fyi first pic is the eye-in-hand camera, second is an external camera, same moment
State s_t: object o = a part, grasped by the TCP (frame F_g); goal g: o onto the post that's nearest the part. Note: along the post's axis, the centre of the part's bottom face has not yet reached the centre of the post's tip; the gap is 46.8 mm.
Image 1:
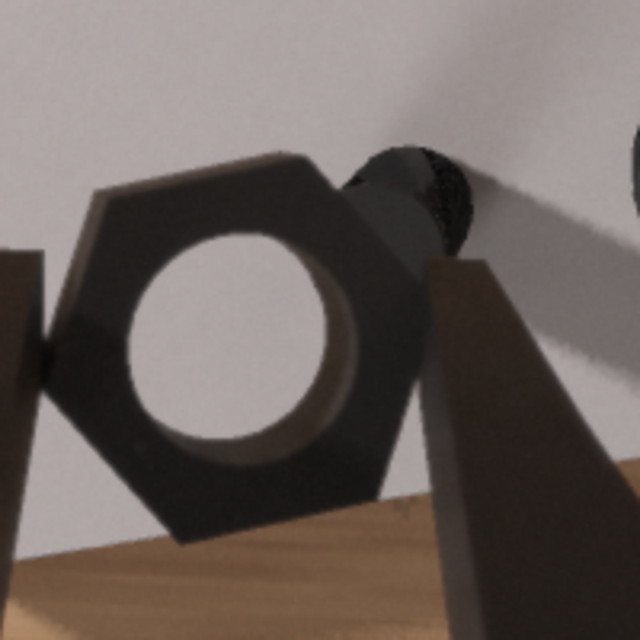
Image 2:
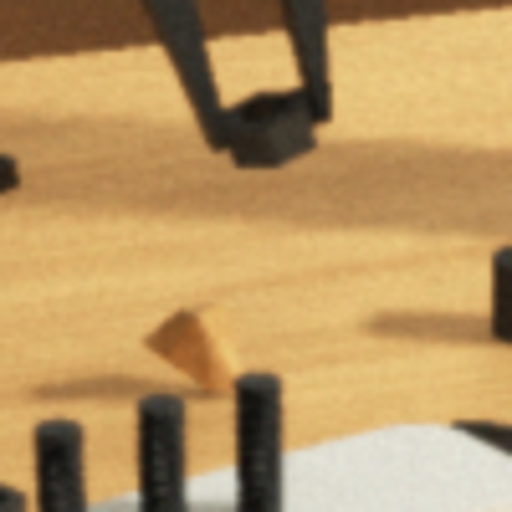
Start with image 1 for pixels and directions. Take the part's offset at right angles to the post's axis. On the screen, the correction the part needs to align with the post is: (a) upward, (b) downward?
(b) downward
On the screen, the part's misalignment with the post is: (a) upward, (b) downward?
(a) upward
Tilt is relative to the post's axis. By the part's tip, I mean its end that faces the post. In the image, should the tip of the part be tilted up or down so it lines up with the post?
up
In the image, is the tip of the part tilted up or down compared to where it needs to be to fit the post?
down
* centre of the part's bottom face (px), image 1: (219, 331)
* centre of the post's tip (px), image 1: (376, 254)
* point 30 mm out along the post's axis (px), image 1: (322, 326)
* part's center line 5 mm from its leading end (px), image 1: (233, 342)
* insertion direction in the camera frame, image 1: [0.19, -0.05, 0.98]
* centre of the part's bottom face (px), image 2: (274, 148)
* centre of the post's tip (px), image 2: (258, 379)
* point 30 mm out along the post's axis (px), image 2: (256, 232)
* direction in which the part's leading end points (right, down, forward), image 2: [0.28, 0.84, 0.46]
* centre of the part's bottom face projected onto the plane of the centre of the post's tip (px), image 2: (277, 381)
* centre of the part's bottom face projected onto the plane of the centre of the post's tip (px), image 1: (330, 218)
